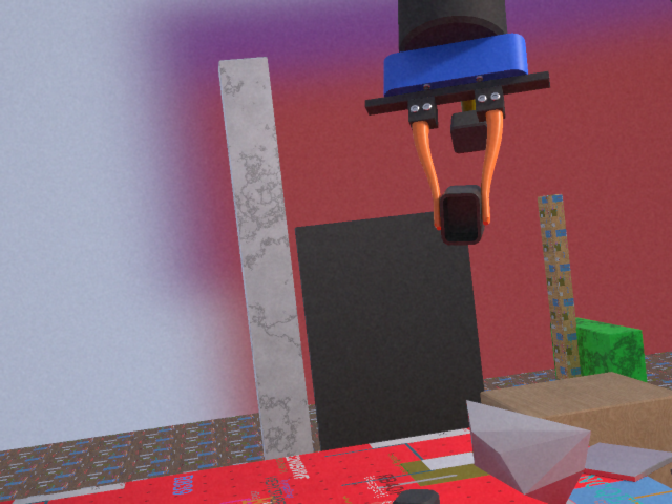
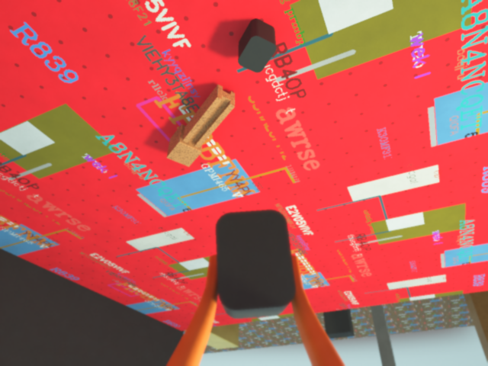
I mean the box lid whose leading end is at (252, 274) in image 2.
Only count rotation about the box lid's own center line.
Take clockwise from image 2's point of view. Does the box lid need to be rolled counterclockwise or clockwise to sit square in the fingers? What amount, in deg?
5° clockwise
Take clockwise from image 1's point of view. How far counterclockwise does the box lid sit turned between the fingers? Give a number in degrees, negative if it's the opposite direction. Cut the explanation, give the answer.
-5
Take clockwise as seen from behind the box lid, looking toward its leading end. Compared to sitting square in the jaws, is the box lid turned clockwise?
no
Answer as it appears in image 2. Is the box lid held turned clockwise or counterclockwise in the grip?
counterclockwise
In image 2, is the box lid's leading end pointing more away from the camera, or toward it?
away
